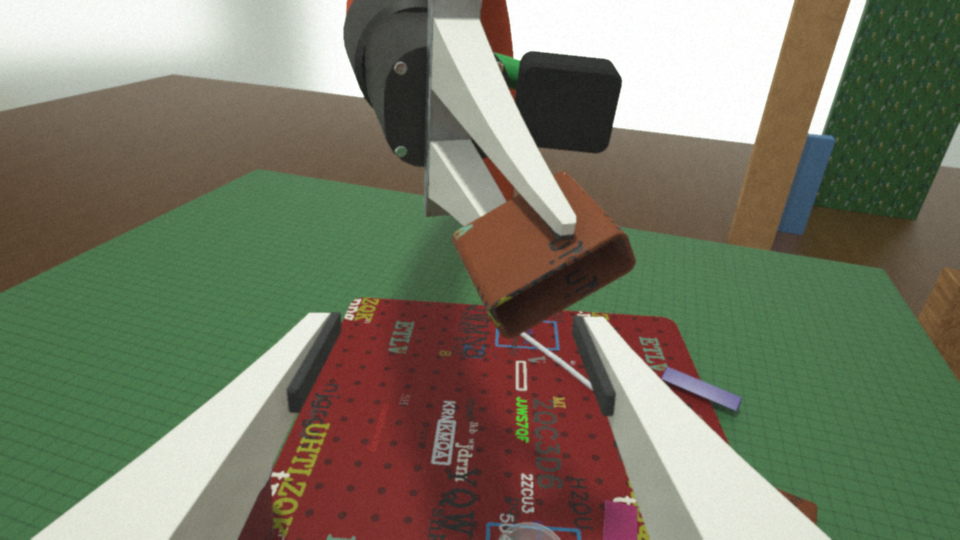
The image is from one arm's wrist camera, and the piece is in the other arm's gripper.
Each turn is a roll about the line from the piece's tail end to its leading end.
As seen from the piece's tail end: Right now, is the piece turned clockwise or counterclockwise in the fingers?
Clockwise

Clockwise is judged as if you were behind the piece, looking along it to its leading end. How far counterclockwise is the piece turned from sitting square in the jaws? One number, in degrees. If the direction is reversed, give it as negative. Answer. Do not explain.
-29.4

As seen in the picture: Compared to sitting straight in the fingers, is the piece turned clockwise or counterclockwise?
Counterclockwise
